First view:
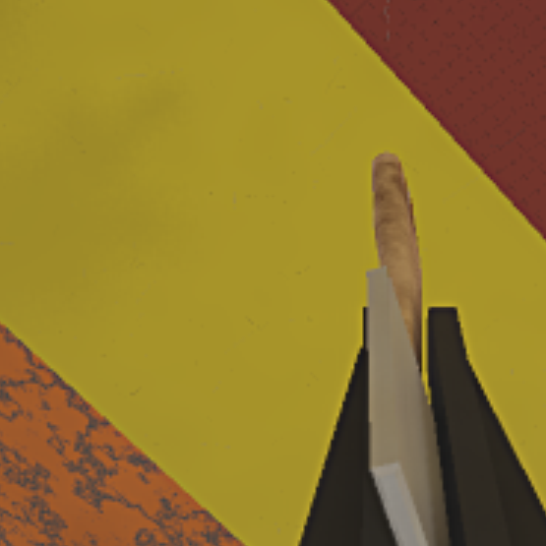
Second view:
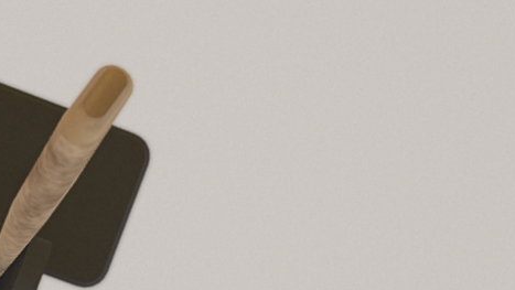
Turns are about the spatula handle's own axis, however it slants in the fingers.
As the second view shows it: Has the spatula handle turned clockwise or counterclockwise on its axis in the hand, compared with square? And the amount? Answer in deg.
clockwise, 16.6 degrees
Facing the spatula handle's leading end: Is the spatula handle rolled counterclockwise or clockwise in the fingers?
clockwise
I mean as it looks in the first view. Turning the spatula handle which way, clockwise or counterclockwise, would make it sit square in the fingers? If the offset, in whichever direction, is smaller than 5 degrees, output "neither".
clockwise
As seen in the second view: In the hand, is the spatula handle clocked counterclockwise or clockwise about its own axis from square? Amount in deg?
clockwise, 16.6 degrees
